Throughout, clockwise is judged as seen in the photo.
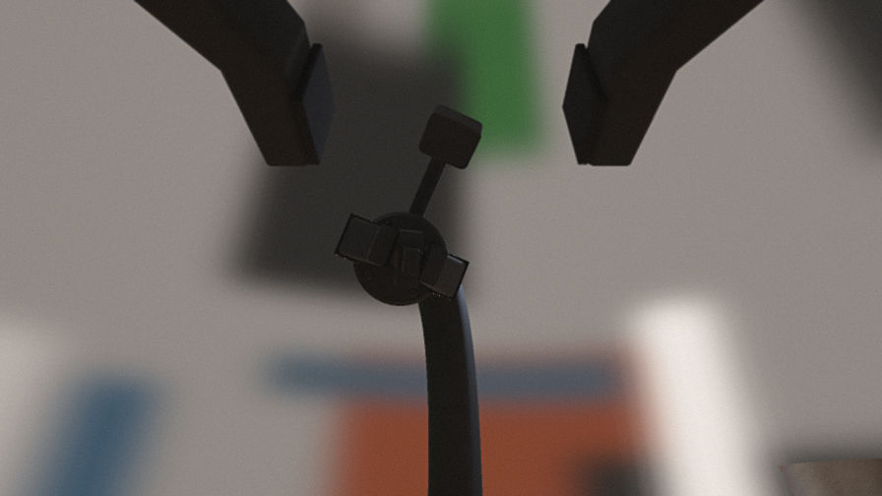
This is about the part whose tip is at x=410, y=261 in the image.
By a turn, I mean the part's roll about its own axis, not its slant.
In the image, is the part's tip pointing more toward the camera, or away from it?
Toward
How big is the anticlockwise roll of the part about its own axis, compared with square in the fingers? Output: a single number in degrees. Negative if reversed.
16
